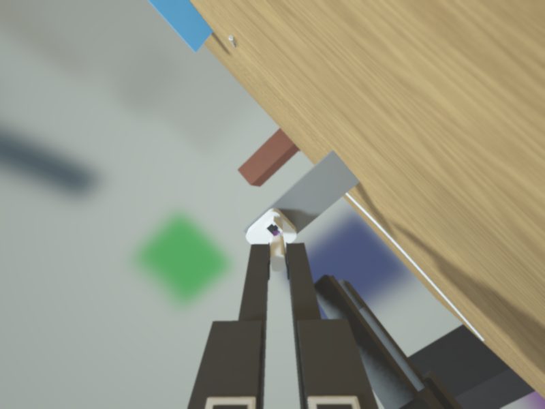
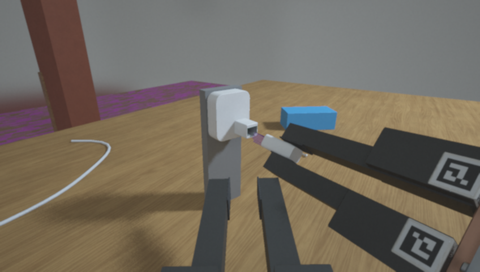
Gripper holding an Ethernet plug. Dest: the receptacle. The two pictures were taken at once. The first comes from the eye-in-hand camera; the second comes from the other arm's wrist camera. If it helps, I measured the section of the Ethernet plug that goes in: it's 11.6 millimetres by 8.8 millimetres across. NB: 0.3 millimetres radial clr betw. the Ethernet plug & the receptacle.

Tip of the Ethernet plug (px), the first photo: (277, 236)
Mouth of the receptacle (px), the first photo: (273, 230)
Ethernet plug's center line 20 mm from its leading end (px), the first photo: (277, 245)
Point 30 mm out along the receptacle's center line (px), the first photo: (271, 242)
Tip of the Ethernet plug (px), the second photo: (257, 137)
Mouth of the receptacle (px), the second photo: (252, 130)
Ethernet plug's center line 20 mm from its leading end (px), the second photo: (271, 144)
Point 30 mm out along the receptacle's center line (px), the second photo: (274, 139)
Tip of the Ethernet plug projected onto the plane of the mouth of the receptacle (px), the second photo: (249, 133)
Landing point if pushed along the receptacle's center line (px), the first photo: (277, 231)
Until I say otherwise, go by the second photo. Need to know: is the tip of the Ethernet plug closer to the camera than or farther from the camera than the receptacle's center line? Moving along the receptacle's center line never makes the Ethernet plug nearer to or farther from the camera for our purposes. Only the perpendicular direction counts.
Closer
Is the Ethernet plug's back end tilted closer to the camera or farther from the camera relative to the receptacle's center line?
Closer
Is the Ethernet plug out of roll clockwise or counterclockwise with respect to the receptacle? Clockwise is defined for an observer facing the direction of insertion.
Clockwise
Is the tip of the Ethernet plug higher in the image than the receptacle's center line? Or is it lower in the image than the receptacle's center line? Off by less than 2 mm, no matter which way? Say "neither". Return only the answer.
Lower
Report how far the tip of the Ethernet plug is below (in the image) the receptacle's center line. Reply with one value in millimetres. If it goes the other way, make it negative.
4.1
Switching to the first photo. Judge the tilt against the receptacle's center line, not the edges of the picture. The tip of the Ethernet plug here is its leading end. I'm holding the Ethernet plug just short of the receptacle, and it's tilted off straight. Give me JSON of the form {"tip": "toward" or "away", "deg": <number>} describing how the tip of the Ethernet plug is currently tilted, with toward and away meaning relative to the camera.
{"tip": "toward", "deg": 2}
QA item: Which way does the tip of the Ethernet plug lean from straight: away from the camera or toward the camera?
The tip leans 2° toward the camera.
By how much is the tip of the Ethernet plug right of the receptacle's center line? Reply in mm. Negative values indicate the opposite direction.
4.7
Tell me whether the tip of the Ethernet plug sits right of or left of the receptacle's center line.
Right
